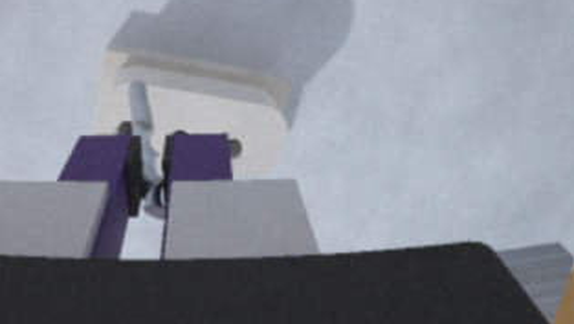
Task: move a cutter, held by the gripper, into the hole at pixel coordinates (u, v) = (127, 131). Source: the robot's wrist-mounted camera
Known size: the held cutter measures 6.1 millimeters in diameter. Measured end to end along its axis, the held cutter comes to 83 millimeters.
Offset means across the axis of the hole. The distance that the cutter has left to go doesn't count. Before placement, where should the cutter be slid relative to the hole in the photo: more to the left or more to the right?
It should be slid more to the left.
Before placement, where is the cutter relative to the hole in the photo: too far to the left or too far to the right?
It's too far to the right.
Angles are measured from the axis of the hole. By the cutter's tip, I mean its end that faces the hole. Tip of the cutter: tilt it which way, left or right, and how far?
5° to the right
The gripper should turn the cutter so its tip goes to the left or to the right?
So the tip goes to the right.
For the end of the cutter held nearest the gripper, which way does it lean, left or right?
right
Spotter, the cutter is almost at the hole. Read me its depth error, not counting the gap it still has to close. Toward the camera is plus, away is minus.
+16.7 mm
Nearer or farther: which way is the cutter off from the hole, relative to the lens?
Nearer
